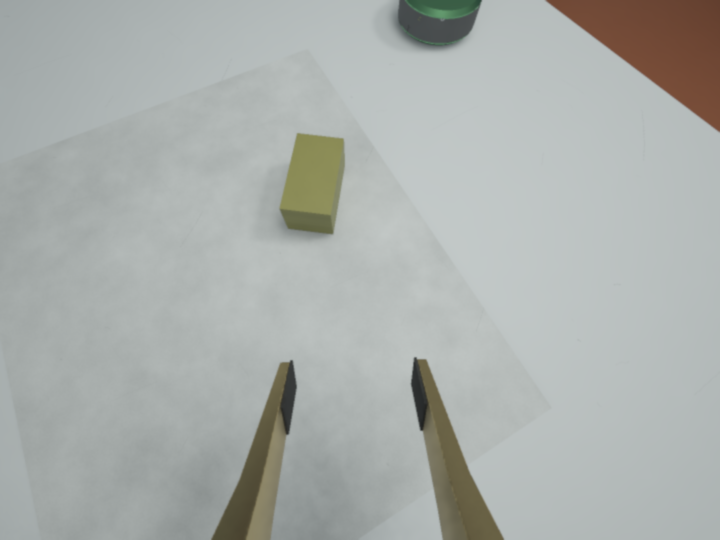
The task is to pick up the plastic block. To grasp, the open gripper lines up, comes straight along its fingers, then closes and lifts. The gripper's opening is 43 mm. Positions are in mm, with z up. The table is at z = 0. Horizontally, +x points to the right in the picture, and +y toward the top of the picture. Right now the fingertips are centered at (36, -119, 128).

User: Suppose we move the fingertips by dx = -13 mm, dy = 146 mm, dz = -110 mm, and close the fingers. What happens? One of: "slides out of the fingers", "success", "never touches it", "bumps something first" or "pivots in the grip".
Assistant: bumps something first

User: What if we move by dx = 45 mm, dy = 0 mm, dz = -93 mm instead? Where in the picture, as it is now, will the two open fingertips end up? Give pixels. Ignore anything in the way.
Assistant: (390, 375) and (456, 374)

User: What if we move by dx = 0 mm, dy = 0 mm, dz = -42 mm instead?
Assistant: (310, 374) and (397, 372)
